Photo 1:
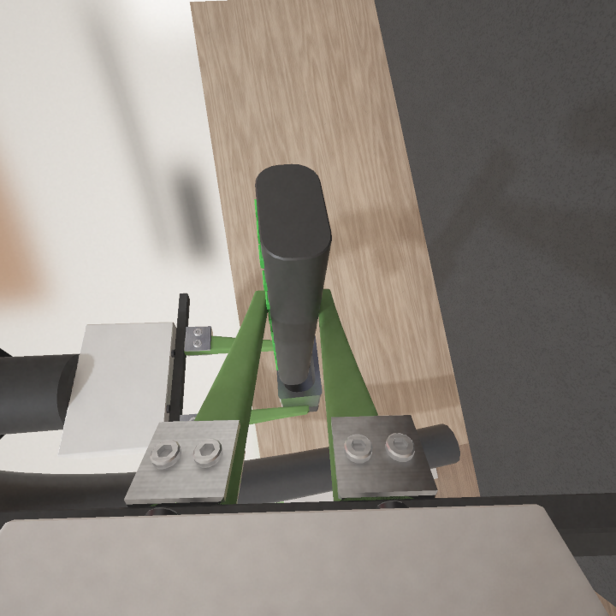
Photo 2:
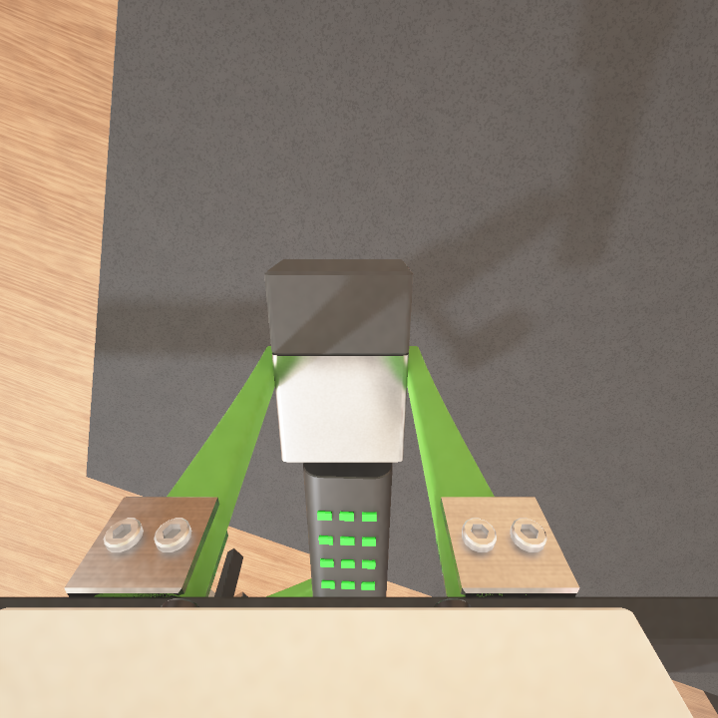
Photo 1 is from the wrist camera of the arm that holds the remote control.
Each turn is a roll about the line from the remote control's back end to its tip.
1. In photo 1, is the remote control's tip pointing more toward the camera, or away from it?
Away

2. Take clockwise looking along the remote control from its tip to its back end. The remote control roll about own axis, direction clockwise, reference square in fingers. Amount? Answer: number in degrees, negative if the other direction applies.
6

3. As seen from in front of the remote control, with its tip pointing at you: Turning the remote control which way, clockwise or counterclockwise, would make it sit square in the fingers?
Counterclockwise

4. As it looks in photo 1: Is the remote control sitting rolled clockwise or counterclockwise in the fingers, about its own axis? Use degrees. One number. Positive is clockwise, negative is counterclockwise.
-6
